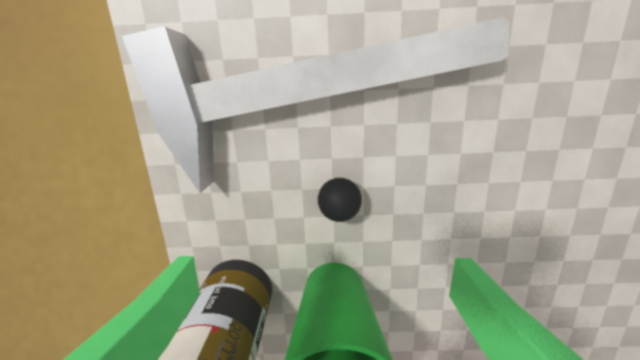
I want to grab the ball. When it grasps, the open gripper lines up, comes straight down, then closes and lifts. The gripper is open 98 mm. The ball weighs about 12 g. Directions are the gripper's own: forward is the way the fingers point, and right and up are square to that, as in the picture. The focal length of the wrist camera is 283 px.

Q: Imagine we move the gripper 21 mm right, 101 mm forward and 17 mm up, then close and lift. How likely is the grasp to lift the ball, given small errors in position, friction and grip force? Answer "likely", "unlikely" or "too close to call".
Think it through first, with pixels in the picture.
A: Open fingertips: (283, 165) and (423, 166)
Their height above the table: 21 mm
Way in: clear.
Between the pads: nothing. They close 3 mm to the side of it.
Answer: unlikely

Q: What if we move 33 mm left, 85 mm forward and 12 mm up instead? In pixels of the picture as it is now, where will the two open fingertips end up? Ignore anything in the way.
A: (199, 178) and (348, 178)

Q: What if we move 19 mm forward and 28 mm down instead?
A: (222, 299) and (426, 301)
